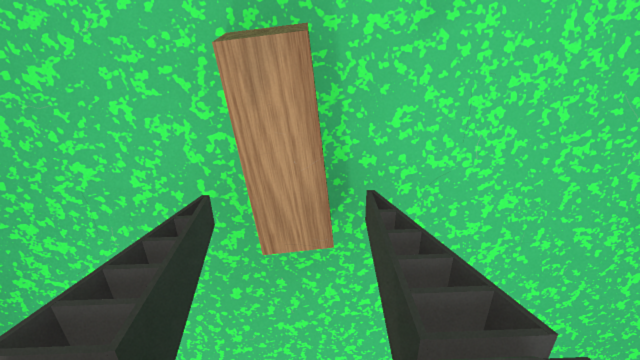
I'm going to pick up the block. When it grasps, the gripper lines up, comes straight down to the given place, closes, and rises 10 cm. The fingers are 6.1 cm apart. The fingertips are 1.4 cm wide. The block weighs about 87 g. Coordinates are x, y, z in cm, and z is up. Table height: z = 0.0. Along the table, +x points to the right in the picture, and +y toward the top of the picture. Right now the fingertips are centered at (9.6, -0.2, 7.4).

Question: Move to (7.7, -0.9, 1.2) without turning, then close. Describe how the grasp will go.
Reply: A finger hits the block on the way in.

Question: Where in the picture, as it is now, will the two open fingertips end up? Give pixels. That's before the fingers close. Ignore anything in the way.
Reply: (204, 160) and (315, 156)

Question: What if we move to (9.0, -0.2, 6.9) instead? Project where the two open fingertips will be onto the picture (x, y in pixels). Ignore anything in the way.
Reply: (199, 204) and (348, 199)

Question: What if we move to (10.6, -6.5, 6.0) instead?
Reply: (256, 299) and (375, 295)

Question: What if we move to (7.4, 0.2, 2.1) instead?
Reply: (191, 148) and (309, 144)

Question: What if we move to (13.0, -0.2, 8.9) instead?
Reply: (296, 232) and (463, 226)

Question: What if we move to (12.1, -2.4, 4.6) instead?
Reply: (281, 216) and (405, 212)

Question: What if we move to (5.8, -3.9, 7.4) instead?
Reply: (138, 282) and (276, 277)

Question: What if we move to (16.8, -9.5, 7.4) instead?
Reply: (377, 359) and (493, 354)
